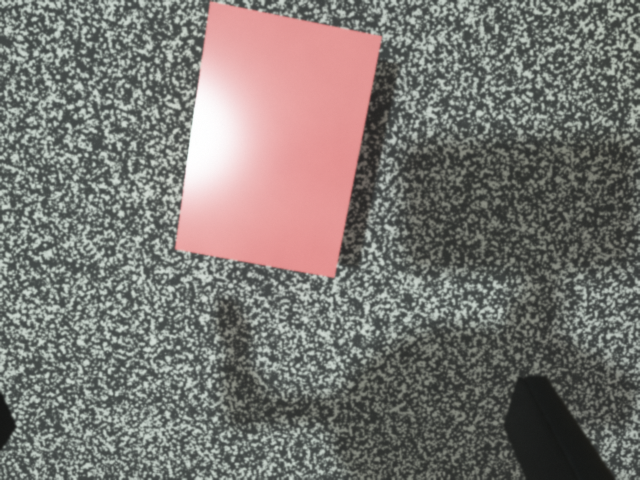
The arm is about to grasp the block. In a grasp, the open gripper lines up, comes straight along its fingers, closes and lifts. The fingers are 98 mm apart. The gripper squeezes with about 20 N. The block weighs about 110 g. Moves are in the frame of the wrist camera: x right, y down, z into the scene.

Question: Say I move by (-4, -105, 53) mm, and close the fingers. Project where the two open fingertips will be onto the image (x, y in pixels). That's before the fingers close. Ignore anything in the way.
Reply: (109, 0) and (427, 4)

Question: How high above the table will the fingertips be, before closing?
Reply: 25 mm

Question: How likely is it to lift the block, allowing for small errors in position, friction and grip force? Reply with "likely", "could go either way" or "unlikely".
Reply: could go either way
